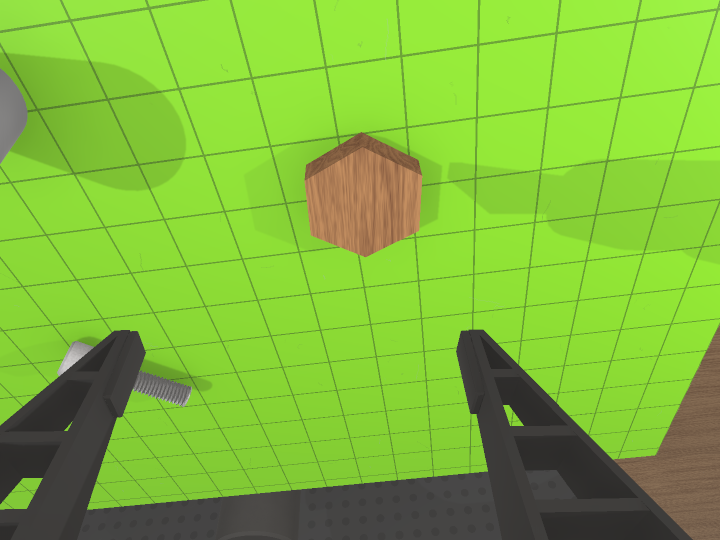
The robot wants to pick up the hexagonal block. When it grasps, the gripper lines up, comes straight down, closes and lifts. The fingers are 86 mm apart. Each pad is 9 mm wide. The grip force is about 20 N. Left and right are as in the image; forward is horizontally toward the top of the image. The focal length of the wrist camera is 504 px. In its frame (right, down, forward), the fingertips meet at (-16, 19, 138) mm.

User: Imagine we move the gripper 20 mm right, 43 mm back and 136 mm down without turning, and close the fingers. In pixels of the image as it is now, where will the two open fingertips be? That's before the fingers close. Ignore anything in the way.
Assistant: (278, 199) and (438, 200)

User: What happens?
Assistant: It's held firmly, and lifts cleanly.

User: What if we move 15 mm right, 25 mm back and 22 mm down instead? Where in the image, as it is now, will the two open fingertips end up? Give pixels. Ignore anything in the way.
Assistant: (226, 341) and (479, 340)

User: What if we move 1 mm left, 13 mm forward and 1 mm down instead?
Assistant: (124, 306) and (458, 305)

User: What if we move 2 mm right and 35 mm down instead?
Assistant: (180, 258) and (444, 259)

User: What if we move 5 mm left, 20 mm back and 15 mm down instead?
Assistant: (159, 348) and (426, 347)

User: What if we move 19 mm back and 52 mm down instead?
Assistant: (198, 269) and (427, 270)

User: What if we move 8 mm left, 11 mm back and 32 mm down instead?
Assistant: (157, 290) and (413, 291)

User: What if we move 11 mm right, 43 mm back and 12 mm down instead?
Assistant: (220, 398) and (467, 396)

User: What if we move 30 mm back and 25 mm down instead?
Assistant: (188, 343) and (434, 342)
